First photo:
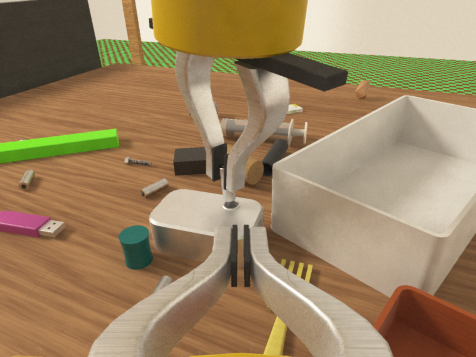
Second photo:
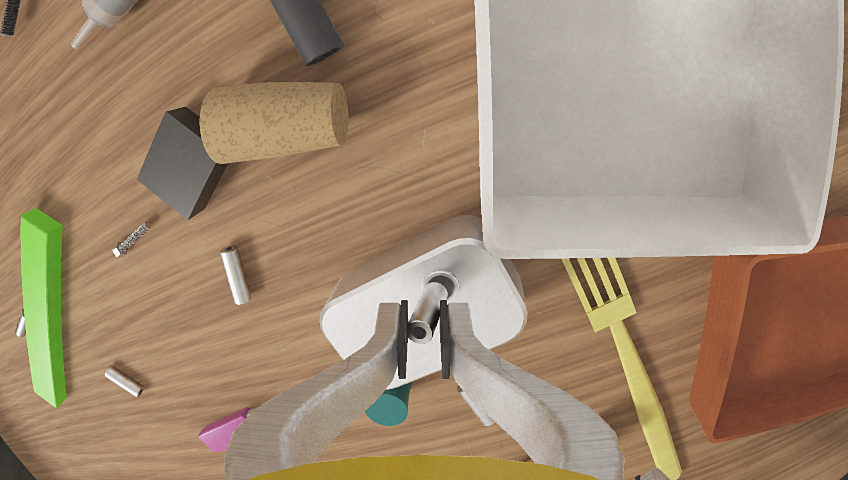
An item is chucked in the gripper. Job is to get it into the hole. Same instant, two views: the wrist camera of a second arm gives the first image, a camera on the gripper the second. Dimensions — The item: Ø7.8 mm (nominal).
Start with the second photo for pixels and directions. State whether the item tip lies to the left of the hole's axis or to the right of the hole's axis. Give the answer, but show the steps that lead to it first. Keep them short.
Tip at [435, 293], hole at [440, 288]
Gap along the axis ≈ 3.3 mm
Pushed straight in, it lands at [436, 288]
Its miss has a component of 4.5 px left
Scale that way ≈ 3.09 px/mm
Offset = 4.5 / 3.09 = 1.5 mm
Answer: left
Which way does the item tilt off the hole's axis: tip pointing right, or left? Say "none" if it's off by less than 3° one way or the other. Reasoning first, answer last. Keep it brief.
Tip at [435, 293]
20 mm back along its center line: [421, 326]
If it were straight, that would be at [430, 327]
The difference has a component of 8.4 px left
At about 3.56 px/mm, that's 8.4 / 3.56 = 2.4 mm
Its tail end leans asin(2.4 / 20) = 7° that way, so its tip points right
Answer: right
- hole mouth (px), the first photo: [231, 203]
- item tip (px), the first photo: [229, 198]
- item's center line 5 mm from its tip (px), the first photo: [228, 192]
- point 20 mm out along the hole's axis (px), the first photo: [230, 177]
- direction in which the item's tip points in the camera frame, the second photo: [0.21, -0.38, 0.90]
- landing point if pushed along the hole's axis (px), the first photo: [229, 203]
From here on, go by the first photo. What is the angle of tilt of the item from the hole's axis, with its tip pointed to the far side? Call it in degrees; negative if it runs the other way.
-5
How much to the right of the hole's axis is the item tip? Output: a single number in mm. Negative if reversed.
-1.0
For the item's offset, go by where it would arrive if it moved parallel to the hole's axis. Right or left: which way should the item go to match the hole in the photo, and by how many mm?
Right, 1.0 mm
